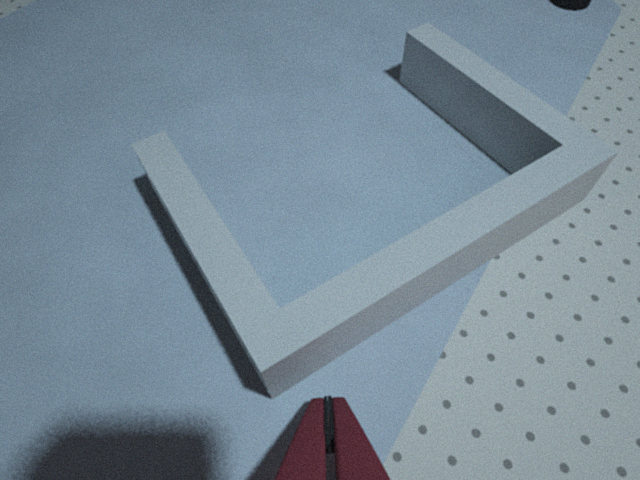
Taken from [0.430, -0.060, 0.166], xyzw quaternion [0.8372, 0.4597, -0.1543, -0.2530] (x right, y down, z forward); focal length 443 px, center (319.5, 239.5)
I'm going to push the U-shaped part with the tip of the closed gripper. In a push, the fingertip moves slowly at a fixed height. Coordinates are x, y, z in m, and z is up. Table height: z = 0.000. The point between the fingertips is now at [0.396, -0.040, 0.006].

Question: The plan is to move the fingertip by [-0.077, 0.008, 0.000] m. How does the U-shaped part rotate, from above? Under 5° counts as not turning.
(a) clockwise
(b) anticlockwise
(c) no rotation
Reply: a

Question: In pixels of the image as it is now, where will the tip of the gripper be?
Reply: [248, 241]

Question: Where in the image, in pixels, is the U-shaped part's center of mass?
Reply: [392, 200]

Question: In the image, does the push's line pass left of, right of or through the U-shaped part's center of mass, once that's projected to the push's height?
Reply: Left of it

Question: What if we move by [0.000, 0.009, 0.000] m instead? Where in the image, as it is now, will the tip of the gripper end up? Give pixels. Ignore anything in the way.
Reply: [350, 389]
